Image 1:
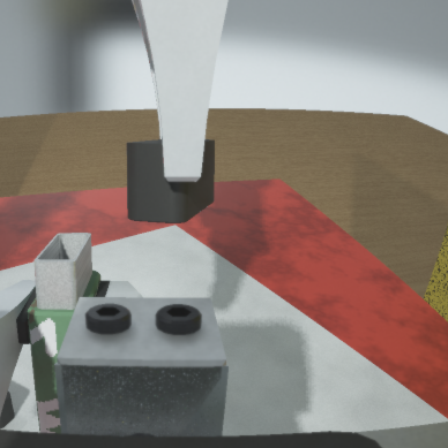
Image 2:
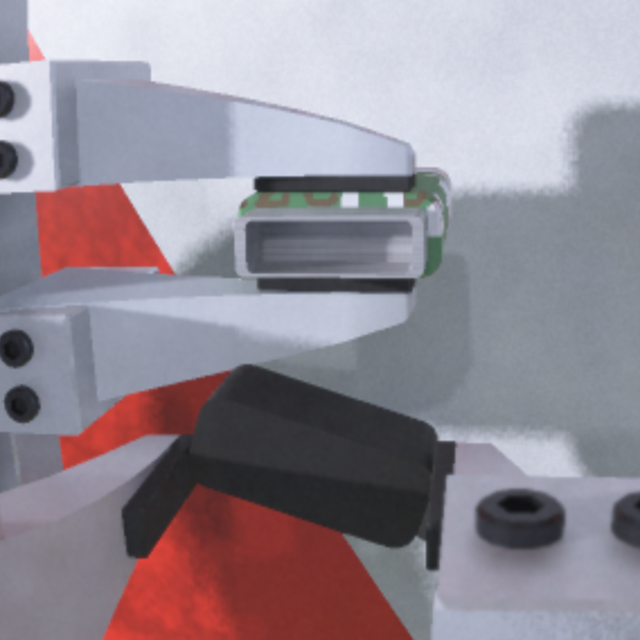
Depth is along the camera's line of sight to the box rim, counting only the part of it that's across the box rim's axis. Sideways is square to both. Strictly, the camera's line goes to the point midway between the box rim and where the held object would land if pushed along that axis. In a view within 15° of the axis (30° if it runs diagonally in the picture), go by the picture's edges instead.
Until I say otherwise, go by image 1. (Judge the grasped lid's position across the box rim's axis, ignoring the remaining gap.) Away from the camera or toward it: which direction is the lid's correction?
Away from the camera.
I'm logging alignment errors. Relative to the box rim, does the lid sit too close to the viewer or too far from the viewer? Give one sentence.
It sits too close to the viewer.
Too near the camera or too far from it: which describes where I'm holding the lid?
Too near the camera.
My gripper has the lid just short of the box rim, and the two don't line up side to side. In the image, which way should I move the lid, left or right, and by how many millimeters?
Left, 21.9 mm
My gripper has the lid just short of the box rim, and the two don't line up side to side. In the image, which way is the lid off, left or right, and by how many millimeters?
Right, 21.9 mm
